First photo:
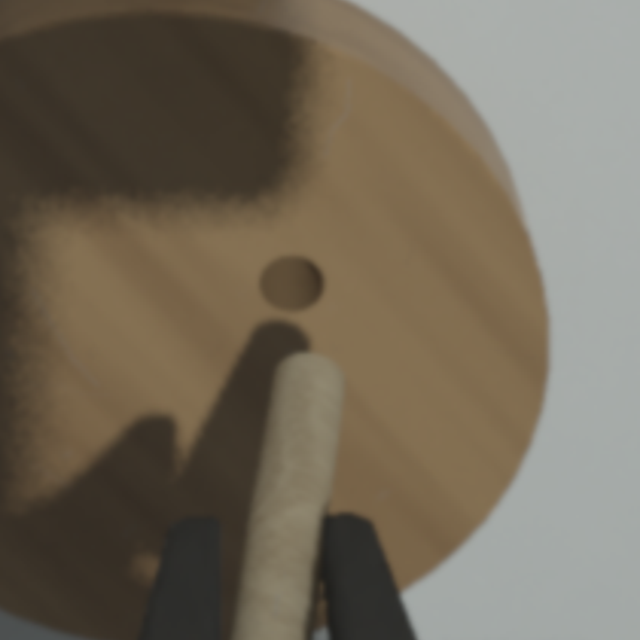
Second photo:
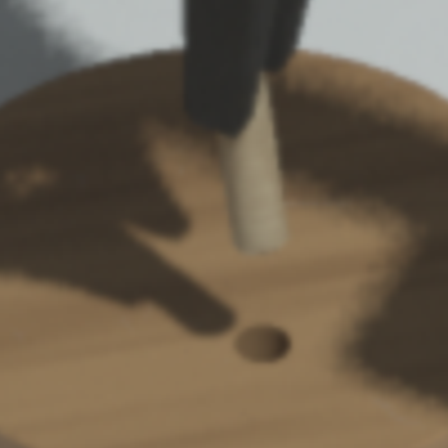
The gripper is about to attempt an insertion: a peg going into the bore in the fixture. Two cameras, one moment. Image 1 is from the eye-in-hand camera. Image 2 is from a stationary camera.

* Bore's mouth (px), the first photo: [291, 283]
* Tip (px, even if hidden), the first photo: [310, 373]
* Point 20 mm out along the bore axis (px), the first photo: [290, 406]
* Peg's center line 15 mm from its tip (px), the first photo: [290, 510]
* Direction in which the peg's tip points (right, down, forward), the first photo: [0.13, -0.61, 0.78]
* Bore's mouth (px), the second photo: [262, 344]
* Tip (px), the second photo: [261, 244]
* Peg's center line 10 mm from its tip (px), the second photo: [249, 163]
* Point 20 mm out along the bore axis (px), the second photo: [262, 204]
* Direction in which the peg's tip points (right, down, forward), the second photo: [0.16, 0.83, 0.53]
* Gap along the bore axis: 16 mm
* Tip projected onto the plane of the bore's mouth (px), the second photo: [261, 355]
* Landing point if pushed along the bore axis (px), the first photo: [309, 278]

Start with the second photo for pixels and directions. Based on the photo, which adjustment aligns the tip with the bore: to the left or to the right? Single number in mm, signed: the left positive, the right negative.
0

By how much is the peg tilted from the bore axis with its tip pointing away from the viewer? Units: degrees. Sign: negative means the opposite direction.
-10

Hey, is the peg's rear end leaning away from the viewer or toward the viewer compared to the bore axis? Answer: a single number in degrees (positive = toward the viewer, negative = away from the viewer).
-10

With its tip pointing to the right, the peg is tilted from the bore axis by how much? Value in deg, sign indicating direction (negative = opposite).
7

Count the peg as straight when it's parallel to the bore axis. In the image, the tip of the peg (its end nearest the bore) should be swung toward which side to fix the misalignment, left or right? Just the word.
left

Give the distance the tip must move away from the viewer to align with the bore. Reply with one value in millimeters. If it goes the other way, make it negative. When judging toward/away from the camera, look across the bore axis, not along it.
2

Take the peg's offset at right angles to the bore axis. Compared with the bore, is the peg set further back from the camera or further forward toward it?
Further forward

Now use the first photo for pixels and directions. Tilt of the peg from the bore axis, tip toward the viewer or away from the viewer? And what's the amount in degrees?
11° toward

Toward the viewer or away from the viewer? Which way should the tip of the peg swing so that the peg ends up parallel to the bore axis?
Away

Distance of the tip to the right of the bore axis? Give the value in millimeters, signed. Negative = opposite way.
2
